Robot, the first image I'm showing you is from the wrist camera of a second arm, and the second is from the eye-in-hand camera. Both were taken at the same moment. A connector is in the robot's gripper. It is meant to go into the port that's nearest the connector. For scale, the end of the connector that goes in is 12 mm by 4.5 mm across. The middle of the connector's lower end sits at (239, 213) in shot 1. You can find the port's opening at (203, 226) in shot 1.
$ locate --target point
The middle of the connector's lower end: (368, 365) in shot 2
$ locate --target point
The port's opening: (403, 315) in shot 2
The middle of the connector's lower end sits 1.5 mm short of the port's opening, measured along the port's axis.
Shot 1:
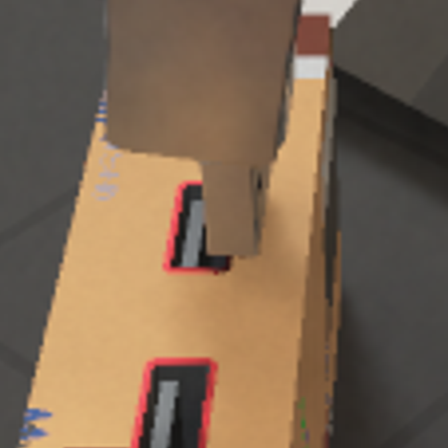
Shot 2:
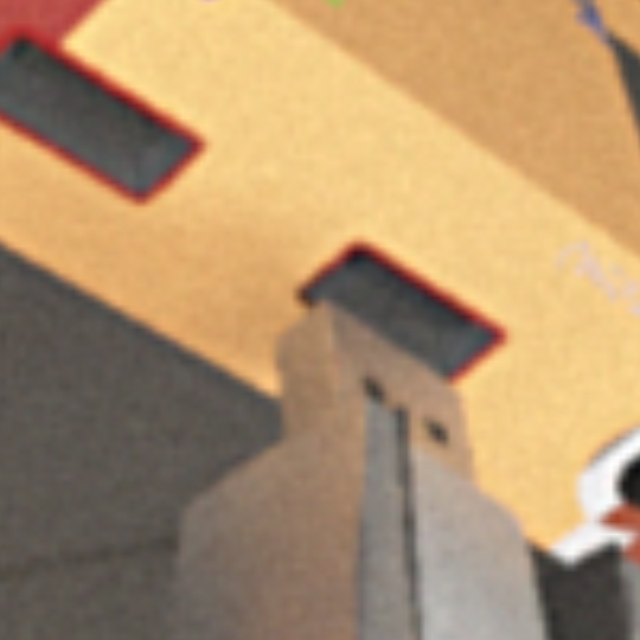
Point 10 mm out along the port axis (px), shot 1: (196, 136)
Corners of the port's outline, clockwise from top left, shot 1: (184, 185), (236, 185), (224, 269), (169, 269)
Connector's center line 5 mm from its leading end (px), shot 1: (237, 170)
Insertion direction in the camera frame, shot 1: [0.01, 0.83, 0.55]
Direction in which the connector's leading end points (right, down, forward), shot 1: [0.00, 0.80, 0.60]
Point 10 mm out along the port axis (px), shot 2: (431, 438)
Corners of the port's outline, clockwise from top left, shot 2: (302, 294), (358, 245), (502, 336), (446, 381)
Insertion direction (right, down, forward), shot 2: [-0.15, -0.76, 0.63]
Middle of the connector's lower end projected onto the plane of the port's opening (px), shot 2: (365, 347)
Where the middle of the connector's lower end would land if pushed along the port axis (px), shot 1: (240, 226)

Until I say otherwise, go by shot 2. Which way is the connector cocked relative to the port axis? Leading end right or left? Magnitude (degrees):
Right, 2 deg

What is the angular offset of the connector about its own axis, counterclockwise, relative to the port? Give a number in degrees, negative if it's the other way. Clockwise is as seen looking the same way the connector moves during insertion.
-1

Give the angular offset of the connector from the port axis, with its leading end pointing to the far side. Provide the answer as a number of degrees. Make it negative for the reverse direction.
2

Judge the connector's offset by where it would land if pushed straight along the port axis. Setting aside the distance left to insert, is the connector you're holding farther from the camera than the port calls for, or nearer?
Farther

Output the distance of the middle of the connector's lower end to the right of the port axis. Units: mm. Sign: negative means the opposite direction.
-3
